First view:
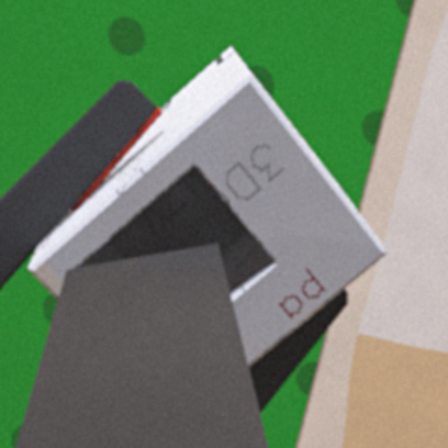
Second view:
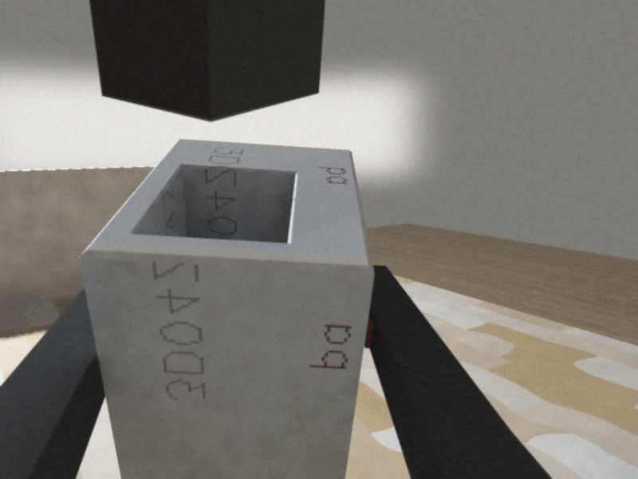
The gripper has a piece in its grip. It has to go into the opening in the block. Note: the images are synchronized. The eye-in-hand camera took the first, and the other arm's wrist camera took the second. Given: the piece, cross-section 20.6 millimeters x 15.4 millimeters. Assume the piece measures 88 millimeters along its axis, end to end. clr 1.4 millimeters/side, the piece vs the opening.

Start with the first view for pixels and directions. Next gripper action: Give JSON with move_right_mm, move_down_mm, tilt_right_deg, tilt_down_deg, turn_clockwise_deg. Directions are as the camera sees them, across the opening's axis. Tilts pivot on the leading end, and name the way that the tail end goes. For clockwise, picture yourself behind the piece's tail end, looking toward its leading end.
{"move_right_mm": 3.2, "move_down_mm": -2.6, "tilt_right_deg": -1, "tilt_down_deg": 1, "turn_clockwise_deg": -30}
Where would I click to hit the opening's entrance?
[176, 266]
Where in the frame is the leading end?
[154, 311]
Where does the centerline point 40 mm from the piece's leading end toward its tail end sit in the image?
[155, 410]
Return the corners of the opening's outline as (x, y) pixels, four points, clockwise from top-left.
[74, 270], [194, 165], [275, 262], [158, 360]
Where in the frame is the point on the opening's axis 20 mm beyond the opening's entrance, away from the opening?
[176, 302]
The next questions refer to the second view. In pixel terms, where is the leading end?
[219, 94]
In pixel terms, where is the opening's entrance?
[227, 197]
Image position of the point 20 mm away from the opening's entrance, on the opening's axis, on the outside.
[223, 45]
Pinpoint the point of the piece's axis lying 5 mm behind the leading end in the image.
[218, 49]
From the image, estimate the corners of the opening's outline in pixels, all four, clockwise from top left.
[182, 164], [295, 172], [287, 241], [133, 232]
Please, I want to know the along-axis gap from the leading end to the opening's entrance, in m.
0.0151 m
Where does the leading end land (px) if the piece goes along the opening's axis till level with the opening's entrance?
[222, 210]
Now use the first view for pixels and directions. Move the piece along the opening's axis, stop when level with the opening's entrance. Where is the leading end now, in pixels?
[155, 284]
